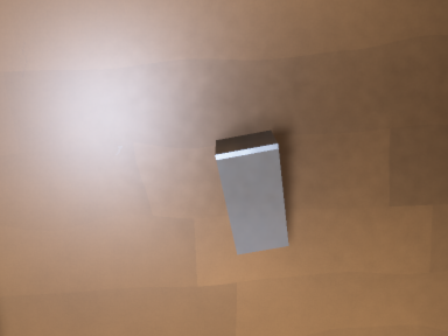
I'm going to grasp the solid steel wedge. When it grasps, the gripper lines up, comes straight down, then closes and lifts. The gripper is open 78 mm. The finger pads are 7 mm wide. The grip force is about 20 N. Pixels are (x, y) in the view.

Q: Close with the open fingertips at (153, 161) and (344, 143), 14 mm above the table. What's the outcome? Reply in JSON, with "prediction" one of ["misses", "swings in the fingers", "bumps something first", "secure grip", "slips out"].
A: {"prediction": "secure grip"}
